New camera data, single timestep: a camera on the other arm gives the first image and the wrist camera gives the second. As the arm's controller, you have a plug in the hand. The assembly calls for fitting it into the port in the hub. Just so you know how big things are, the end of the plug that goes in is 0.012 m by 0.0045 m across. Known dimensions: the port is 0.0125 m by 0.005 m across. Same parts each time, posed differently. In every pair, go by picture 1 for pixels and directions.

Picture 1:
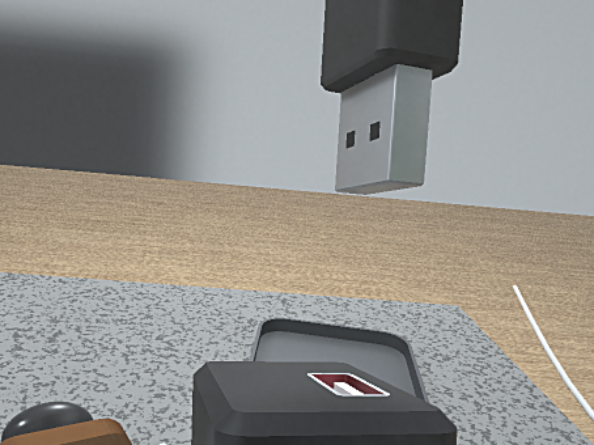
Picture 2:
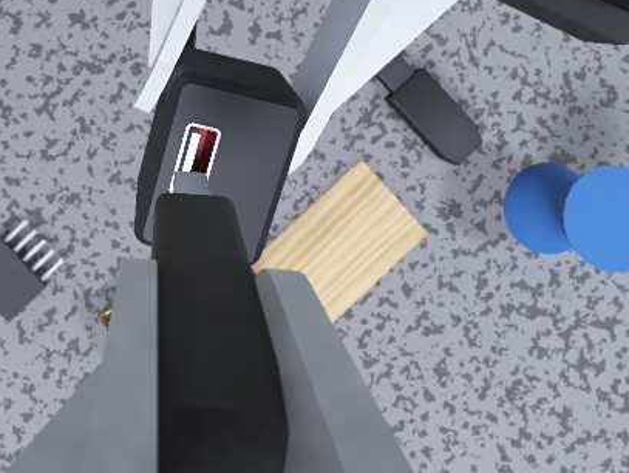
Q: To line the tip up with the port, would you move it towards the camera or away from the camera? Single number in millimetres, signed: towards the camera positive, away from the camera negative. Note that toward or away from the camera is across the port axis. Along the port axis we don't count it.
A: 1
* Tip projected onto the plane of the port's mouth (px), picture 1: (367, 384)

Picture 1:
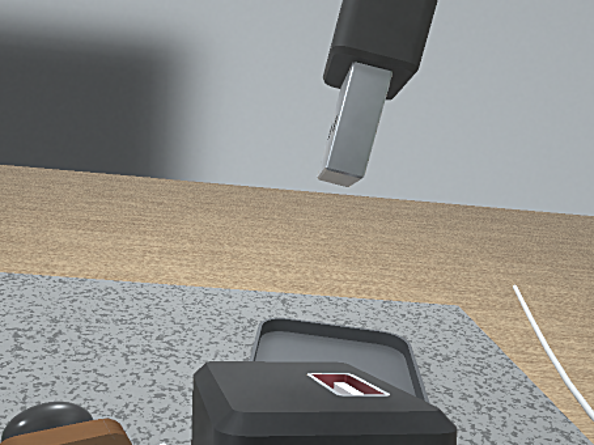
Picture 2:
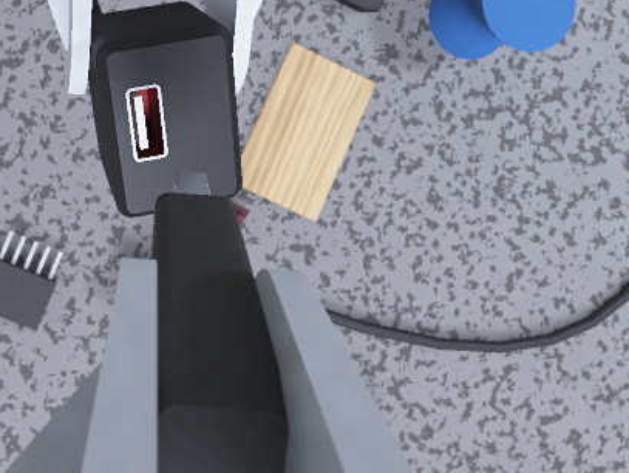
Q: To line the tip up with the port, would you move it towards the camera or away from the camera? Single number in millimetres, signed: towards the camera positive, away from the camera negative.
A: 4
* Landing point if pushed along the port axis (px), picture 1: (330, 376)

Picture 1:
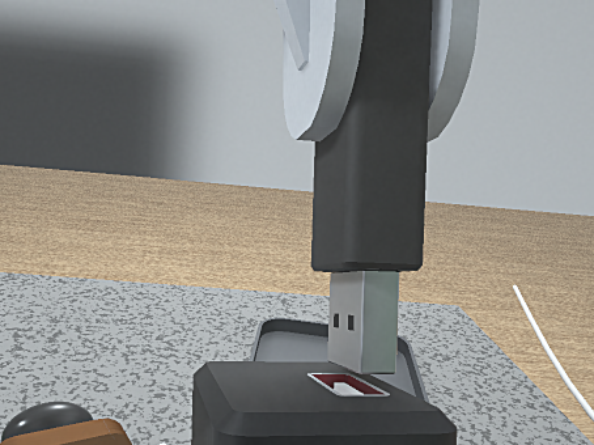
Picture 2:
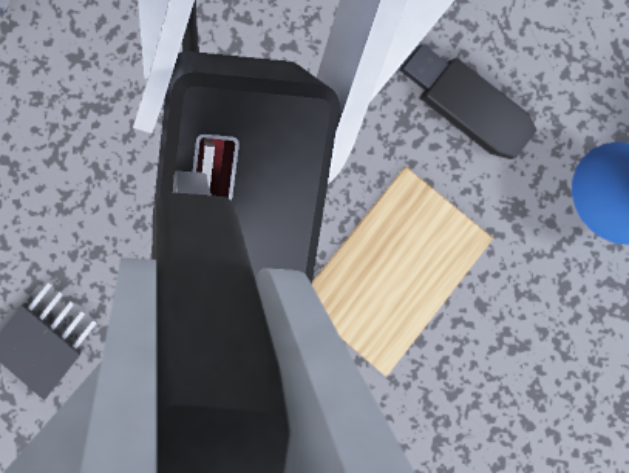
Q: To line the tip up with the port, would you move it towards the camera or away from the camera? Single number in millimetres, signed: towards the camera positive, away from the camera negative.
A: 5
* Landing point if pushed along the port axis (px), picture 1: (358, 377)

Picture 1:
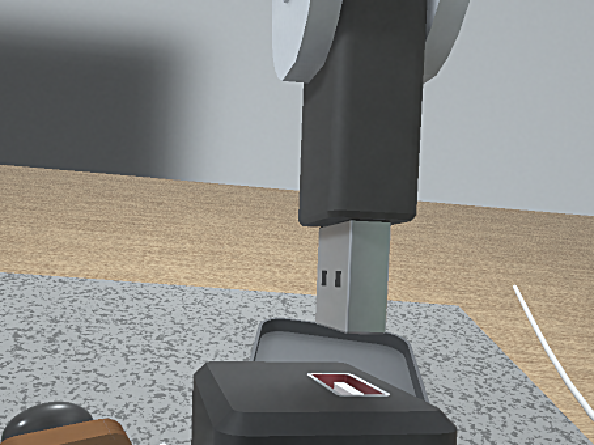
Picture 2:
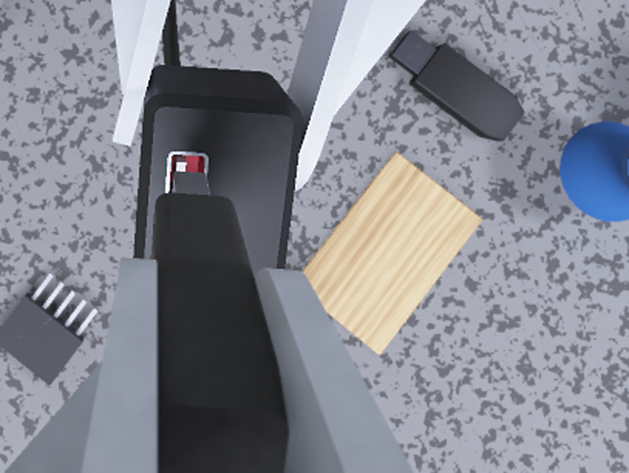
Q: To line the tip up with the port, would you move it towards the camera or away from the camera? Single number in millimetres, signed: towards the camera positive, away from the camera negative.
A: 0
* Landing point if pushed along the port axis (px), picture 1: (345, 383)

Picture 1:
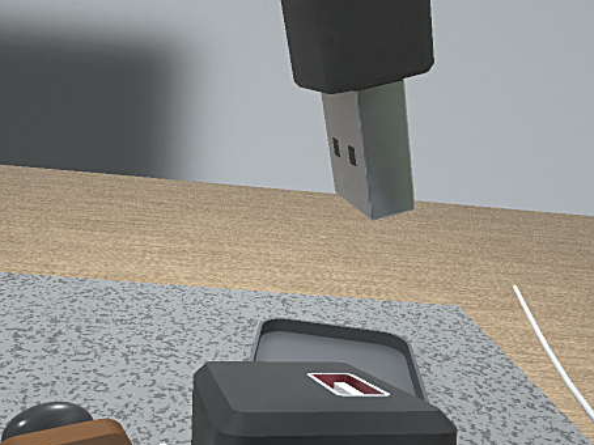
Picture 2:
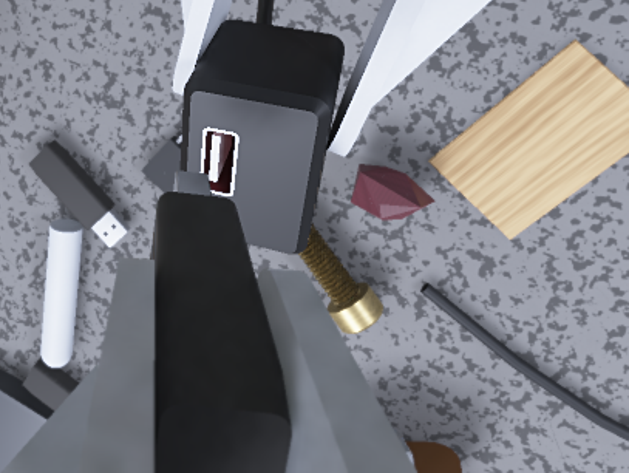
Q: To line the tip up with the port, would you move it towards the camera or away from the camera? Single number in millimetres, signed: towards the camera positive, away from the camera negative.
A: -6
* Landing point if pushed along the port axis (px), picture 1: (363, 394)
